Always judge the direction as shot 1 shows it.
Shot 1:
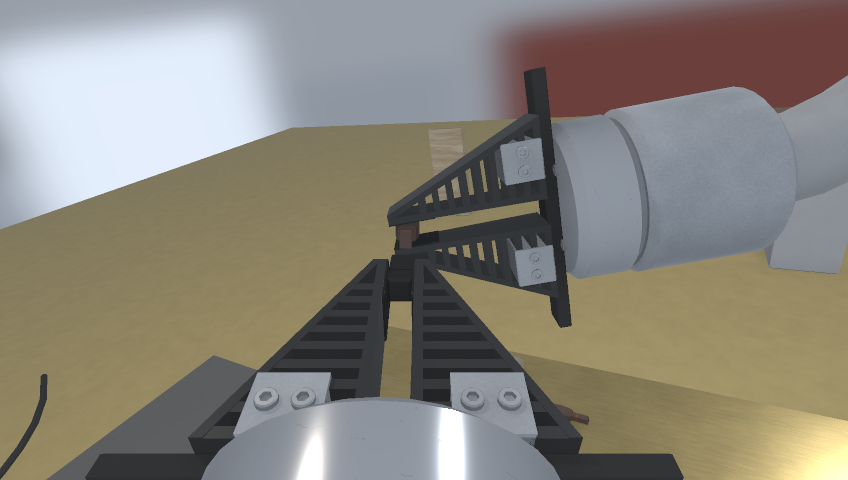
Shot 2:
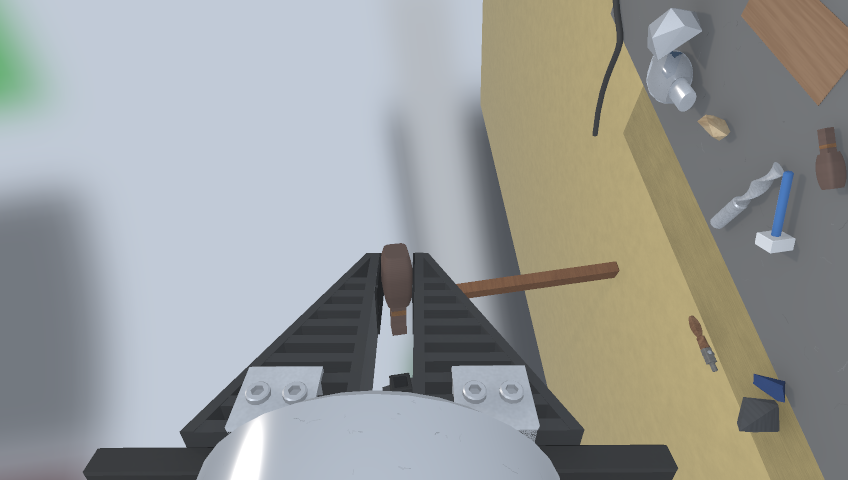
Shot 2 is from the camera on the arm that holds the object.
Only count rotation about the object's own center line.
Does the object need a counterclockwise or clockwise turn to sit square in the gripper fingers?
Counterclockwise

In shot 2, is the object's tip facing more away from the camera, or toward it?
Away
